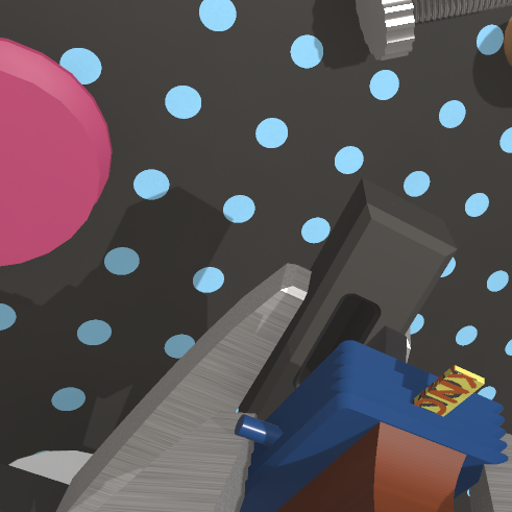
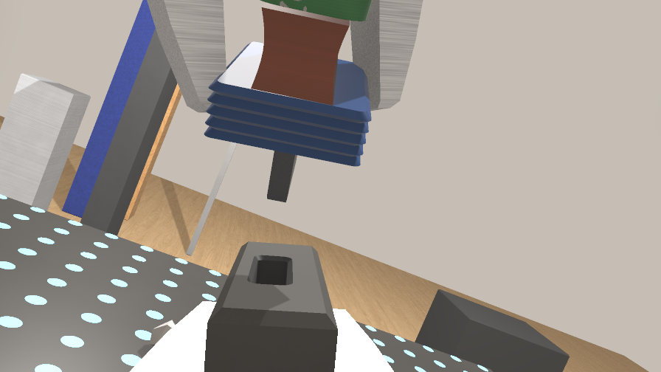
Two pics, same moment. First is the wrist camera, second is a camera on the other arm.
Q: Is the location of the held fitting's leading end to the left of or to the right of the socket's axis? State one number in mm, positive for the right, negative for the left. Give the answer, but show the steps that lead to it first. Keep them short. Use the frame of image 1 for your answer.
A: Tip at (365, 358), socket at (336, 348)
Gap along the axis ≈ 19.5 mm
Pushed straight in, it lands at (360, 313)
Its miss has a component of 26.1 px to the right
Scale that way ≈ 4.67 px/mm
Offset = 26.1 / 4.67 = 5.6 mm
=> 5.6
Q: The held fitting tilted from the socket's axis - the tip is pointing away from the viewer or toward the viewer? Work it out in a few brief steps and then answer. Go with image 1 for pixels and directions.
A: If it were straight, the held fitting would be seen about 29° from end-on
It's seen about 52° from end-on
Its tail end leans 52 - 29 = 23° away from the viewer, so its tip points toward the viewer
=> Toward
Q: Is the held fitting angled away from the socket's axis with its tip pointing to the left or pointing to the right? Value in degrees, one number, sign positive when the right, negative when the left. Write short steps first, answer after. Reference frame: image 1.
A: Tip at (365, 358)
20 mm back along its center line: (358, 451)
If it were straight, that would be at (372, 418)
The difference has a component of 15.5 px to the left
At about 6.03 px/mm, that's 15.5 / 6.03 = 2.6 mm
Its tail end leans asin(2.6 / 20) = 7° that way, so its tip points to the right
=> 7
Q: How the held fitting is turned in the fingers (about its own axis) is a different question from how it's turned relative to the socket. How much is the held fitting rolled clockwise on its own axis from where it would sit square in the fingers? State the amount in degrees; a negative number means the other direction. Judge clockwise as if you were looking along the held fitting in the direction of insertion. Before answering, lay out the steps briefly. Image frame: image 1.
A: Across its tip, its midline runs from (355, 354) to (375, 362)
Square in the fingers, that would run from (353, 357) to (376, 359)
So it's rolled about 29° clockwise
=> 29
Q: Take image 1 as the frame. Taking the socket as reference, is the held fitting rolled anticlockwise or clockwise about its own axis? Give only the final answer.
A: Clockwise
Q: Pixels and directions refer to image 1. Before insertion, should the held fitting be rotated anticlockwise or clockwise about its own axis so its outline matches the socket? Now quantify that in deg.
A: Anticlockwise, 4°
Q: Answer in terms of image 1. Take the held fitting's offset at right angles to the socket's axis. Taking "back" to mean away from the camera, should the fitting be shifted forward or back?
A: back
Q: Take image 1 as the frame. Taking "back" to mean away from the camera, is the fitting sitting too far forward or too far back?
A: too far forward
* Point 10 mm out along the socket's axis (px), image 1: (337, 371)
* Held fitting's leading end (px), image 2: (281, 181)
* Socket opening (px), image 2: (271, 268)
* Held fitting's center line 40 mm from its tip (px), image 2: (311, 14)
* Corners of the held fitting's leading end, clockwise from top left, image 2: (278, 162), (294, 165), (285, 202), (267, 198)
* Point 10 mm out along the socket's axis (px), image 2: (275, 225)
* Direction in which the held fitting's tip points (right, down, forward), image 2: [-0.20, 0.87, 0.44]
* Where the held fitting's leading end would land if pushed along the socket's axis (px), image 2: (275, 259)
